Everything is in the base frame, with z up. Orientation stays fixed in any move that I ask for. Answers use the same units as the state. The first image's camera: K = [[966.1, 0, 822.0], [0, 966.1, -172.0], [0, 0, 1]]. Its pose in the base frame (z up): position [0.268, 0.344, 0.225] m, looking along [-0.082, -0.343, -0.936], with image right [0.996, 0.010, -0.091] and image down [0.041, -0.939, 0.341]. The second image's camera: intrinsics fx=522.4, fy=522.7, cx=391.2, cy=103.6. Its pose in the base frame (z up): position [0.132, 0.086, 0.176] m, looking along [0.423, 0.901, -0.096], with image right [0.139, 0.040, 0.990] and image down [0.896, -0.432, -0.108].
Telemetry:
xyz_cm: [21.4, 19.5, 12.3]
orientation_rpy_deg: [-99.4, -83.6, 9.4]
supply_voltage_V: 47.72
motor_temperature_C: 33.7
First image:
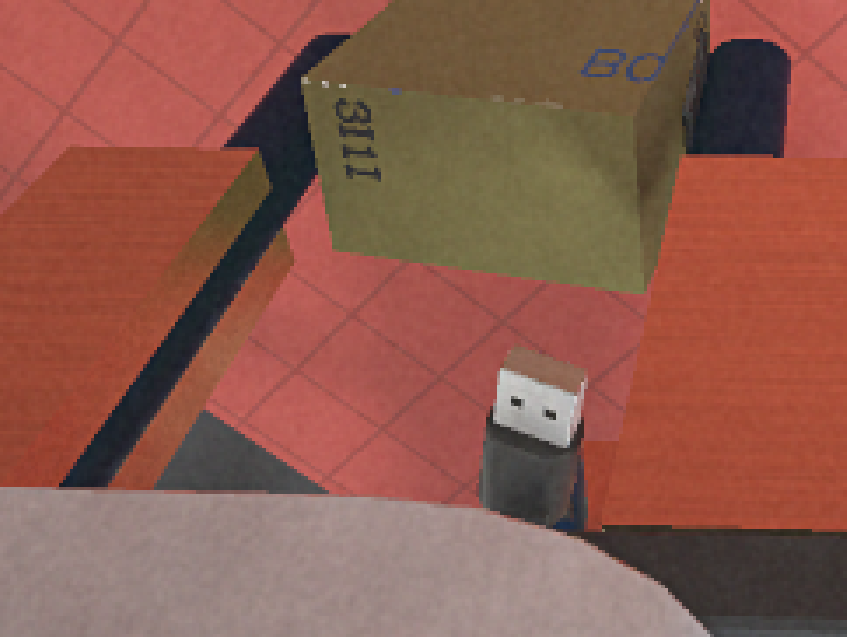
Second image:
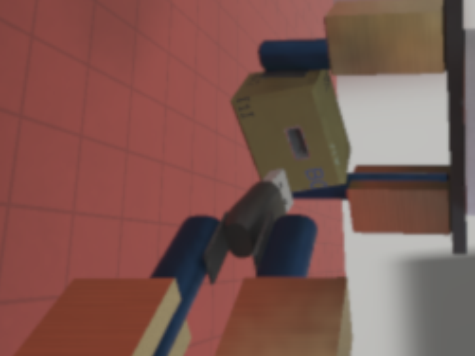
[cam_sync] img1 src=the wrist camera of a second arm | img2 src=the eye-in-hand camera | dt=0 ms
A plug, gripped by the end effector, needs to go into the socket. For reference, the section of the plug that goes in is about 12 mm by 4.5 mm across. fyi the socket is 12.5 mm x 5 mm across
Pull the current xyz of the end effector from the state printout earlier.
[21.4, 19.5, 12.3]
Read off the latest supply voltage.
47.72 V
